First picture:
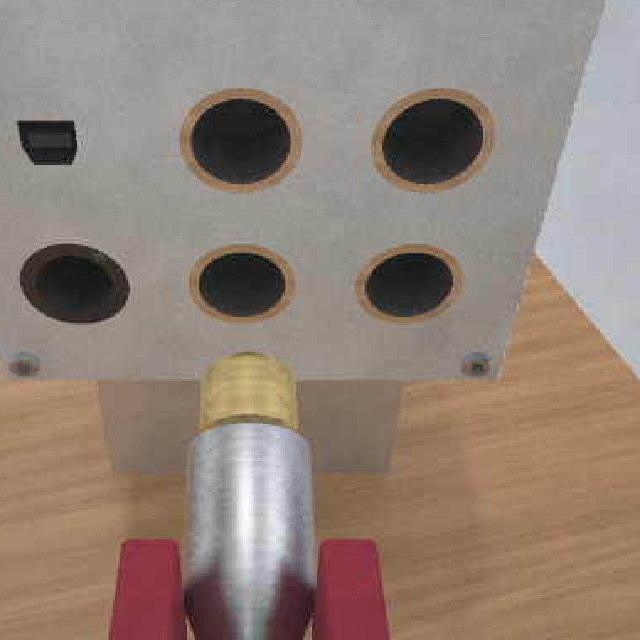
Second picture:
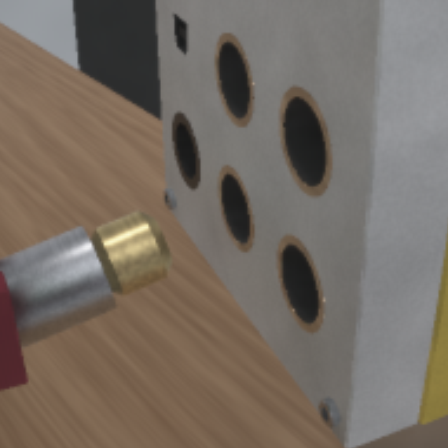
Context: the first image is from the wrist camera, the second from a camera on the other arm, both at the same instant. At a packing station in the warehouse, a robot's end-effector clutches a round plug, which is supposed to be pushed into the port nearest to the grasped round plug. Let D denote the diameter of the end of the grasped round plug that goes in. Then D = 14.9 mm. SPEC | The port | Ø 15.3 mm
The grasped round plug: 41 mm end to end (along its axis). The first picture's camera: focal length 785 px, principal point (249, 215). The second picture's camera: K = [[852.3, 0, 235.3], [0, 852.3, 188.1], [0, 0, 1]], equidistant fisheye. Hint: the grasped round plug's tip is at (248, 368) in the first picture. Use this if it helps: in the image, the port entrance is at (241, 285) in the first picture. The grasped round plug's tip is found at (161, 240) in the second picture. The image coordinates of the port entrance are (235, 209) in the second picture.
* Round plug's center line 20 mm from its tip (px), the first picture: (249, 492)
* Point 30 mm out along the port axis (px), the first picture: (240, 425)
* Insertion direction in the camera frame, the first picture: [0.00, -0.60, 0.80]
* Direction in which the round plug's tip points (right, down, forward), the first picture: [0.00, -0.75, 0.67]
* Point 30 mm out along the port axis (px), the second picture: (97, 241)
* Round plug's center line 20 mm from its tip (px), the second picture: (71, 278)
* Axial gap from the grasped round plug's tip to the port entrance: 17.0 mm
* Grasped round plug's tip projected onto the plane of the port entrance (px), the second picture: (237, 221)
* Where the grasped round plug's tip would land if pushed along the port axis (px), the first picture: (248, 295)

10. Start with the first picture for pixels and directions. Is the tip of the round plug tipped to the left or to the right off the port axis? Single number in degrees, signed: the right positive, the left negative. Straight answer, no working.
0

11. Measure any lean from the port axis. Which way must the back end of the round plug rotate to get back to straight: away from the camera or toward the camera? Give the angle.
Toward the camera, 11°

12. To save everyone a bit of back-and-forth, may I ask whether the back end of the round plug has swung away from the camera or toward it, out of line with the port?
Away

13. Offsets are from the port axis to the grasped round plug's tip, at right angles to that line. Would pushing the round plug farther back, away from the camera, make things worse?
Yes

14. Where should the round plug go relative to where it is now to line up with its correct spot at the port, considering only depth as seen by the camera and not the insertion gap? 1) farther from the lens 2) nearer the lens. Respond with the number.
2
